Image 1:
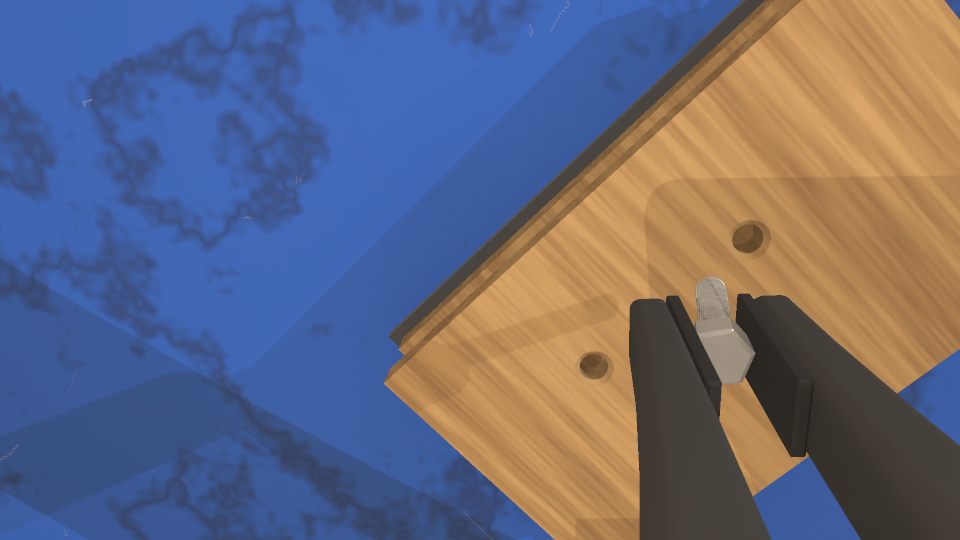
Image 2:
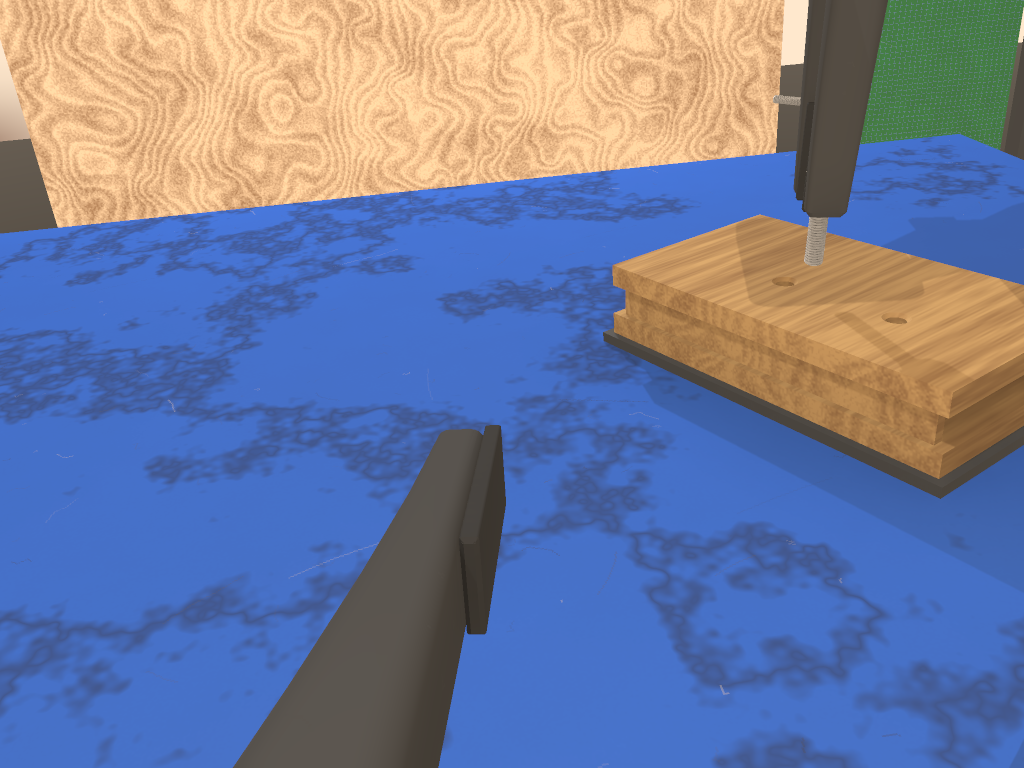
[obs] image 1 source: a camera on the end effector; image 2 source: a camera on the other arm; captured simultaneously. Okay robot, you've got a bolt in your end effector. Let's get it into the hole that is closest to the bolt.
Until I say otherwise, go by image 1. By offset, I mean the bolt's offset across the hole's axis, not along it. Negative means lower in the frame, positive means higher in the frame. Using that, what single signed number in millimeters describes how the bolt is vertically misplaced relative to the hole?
-6 mm
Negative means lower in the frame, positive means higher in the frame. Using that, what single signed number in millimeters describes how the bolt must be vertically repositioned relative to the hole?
+6 mm
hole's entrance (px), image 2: (784, 281)
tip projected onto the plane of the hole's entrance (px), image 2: (811, 292)
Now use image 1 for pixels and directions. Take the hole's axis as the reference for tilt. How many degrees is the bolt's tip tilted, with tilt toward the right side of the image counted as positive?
11°
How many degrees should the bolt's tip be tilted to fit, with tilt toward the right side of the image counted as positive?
-11°
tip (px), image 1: (710, 290)
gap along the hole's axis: 9 mm
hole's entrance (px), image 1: (749, 240)
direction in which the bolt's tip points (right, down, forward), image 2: [0.09, 0.78, 0.62]
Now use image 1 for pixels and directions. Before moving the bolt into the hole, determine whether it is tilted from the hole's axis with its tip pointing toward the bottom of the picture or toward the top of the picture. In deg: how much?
1° up
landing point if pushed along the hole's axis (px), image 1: (698, 273)
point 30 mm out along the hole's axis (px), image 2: (791, 178)
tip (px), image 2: (813, 261)
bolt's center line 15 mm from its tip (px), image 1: (714, 323)
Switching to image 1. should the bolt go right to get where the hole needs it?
yes
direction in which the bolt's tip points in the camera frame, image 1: [0.25, -0.30, 0.92]
